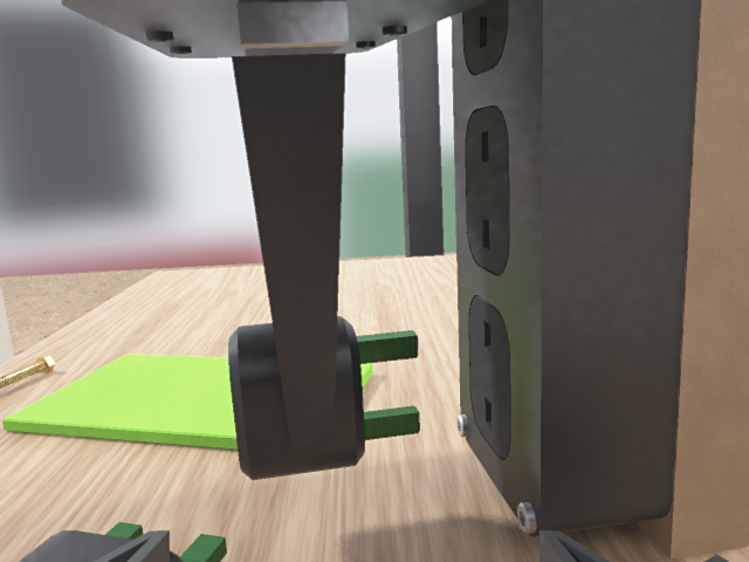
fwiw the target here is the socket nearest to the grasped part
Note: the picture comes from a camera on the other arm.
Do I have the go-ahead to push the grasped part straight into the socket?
Not yet. Twist the grasped part 5° anticlockwise, as seen from its rear end. Then guide it straight in.
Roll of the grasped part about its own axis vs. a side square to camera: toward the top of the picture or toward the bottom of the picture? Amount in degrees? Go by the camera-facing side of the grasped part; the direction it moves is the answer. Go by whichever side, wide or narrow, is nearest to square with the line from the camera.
27° down
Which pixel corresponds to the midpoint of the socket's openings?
[488, 375]
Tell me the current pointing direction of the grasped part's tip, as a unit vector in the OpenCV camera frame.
[0.98, -0.09, 0.16]
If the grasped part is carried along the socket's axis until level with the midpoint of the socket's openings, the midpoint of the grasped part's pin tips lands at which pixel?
[488, 374]
